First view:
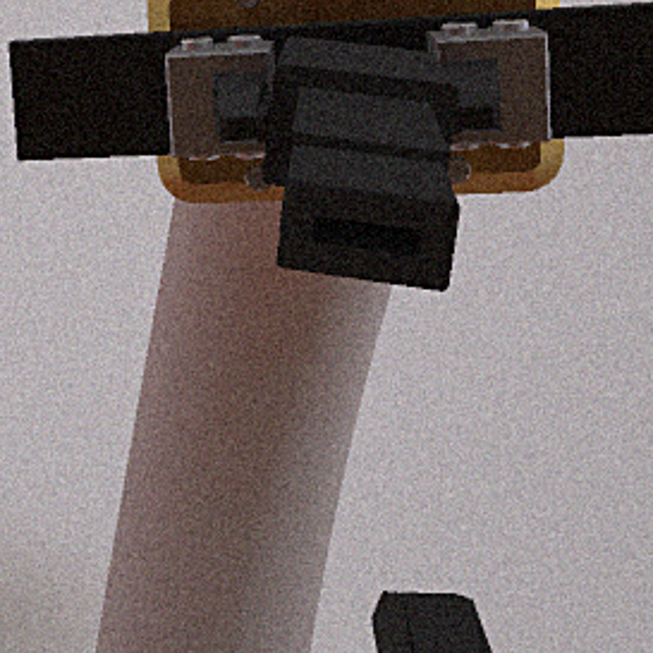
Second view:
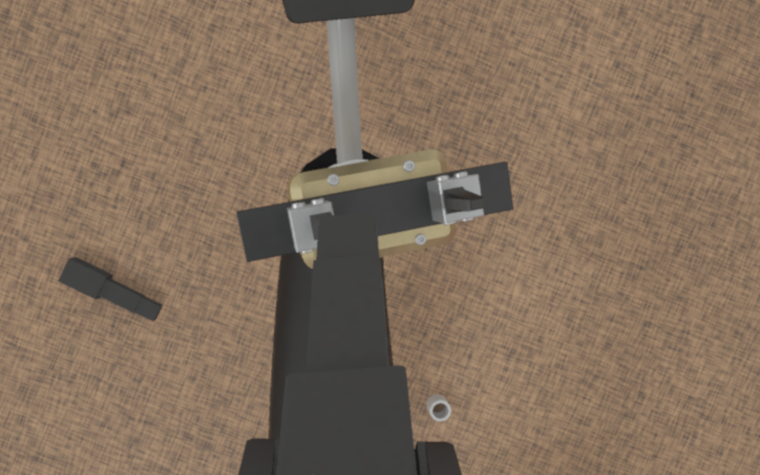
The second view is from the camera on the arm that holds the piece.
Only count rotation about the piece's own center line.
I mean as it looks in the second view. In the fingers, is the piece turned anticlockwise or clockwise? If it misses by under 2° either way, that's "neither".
anticlockwise
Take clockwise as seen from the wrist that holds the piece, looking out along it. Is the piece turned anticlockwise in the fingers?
yes
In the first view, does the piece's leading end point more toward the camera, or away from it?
toward
